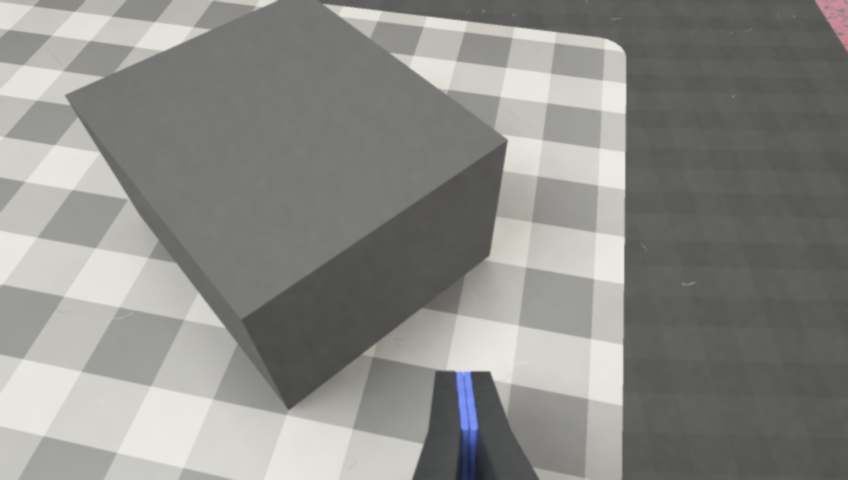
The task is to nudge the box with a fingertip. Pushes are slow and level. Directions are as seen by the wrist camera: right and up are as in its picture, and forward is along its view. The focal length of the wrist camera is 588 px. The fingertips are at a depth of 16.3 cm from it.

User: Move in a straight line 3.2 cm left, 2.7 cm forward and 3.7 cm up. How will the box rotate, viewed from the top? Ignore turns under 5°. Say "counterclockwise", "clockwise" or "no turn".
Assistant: no turn

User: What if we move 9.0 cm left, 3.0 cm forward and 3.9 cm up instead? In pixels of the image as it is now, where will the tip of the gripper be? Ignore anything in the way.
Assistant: (182, 265)

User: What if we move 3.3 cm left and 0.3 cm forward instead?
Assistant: (342, 405)
